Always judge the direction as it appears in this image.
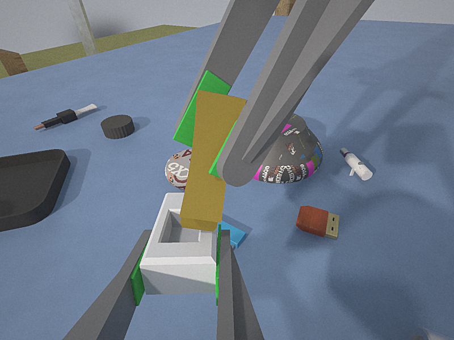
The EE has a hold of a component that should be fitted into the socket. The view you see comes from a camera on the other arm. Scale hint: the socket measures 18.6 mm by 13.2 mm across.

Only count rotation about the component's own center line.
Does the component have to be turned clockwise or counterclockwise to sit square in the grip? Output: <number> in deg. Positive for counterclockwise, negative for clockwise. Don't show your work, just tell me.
27
